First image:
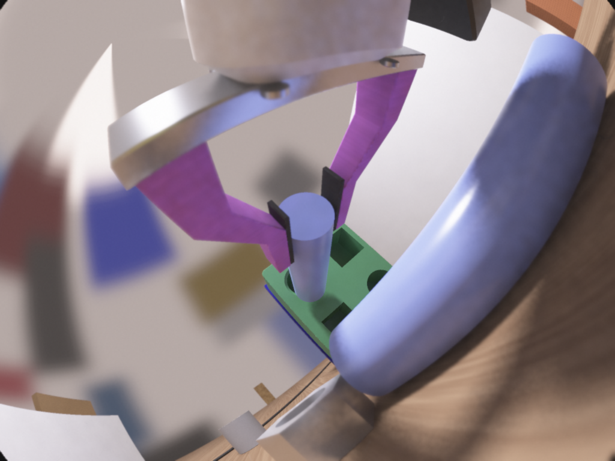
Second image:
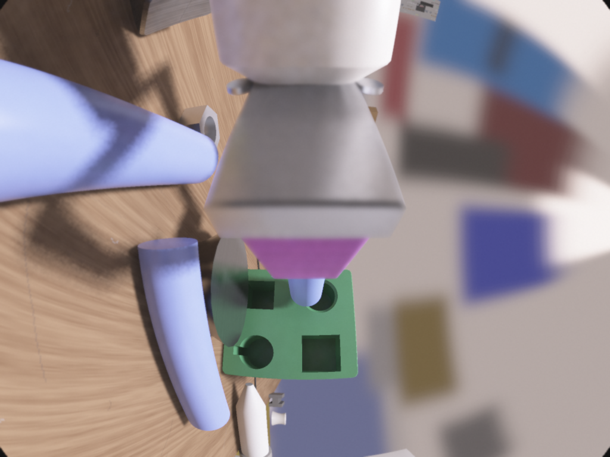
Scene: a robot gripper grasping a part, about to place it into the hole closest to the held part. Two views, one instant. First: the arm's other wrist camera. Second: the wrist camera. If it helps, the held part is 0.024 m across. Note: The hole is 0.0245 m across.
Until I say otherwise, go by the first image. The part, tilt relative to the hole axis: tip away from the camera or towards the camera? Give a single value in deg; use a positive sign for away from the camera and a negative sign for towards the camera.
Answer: 1
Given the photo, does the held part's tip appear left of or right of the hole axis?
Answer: right
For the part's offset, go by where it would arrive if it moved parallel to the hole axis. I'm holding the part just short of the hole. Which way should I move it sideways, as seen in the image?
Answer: Left.
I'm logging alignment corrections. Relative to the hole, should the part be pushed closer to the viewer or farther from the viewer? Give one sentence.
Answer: It should be pushed farther from the viewer.
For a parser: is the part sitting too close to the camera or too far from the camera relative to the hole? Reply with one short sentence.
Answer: It is too close to the camera.
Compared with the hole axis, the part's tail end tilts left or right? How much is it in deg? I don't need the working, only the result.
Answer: left, 2°
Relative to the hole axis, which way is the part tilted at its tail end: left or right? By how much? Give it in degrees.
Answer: left, 2°
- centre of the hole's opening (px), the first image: [301, 279]
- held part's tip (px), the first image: [309, 287]
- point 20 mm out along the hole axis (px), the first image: [301, 269]
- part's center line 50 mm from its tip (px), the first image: [308, 260]
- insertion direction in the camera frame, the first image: [0.00, 0.54, 0.84]
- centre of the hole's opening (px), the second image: [319, 295]
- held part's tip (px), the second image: [305, 291]
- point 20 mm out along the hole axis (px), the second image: [321, 287]
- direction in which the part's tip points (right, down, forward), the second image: [0.00, 0.57, 0.82]
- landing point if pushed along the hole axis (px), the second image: [305, 294]
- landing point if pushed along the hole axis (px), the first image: [309, 290]
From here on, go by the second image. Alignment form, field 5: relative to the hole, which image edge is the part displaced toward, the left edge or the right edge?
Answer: Left edge
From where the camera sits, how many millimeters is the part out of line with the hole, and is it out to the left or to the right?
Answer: 11.1 mm, to the left
